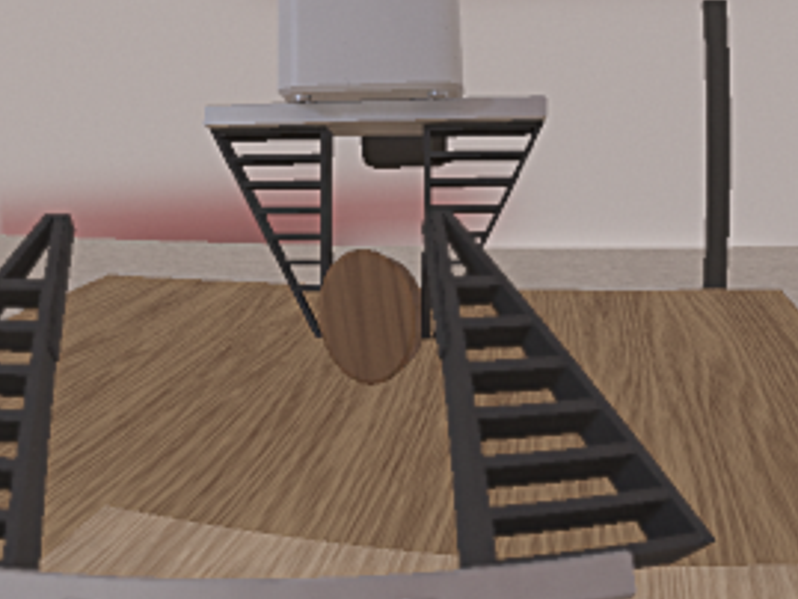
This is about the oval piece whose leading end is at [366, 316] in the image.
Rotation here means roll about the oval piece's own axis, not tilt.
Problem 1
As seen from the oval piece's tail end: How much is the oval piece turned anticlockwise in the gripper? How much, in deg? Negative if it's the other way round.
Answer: -9.3
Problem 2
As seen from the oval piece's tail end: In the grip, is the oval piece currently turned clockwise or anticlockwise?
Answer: Clockwise
